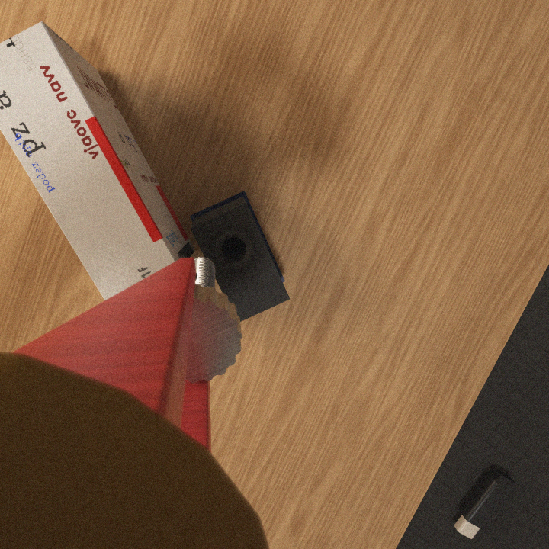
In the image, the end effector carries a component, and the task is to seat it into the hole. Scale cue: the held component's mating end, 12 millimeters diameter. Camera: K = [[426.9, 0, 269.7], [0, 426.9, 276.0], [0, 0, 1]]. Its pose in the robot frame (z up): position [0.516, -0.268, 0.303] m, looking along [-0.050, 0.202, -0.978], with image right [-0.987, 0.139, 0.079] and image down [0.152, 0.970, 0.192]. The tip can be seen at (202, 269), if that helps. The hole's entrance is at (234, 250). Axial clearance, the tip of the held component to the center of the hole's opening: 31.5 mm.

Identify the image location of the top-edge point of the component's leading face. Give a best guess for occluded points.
(201, 256)
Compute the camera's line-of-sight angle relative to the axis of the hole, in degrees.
11°
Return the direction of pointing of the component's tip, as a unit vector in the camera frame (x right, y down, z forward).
[-0.11, -0.35, 0.93]
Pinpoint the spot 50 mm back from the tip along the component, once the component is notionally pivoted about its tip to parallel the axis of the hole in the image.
(195, 305)
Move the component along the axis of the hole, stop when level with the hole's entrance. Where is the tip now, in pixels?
(204, 254)
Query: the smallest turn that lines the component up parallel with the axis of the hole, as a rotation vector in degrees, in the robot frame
[6, -1, 0]
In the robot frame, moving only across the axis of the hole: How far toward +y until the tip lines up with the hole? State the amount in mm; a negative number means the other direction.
0.2
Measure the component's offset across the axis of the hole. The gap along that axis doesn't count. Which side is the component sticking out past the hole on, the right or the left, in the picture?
left
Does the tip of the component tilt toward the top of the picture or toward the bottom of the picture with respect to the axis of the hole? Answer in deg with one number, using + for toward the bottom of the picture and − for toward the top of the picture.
-6
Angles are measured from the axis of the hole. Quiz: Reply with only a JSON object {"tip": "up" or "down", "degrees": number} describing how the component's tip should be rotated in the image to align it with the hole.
{"tip": "down", "degrees": 6}
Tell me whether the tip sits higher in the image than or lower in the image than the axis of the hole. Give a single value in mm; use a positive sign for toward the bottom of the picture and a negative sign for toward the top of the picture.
1.8
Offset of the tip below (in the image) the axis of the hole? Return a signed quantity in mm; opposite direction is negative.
1.8
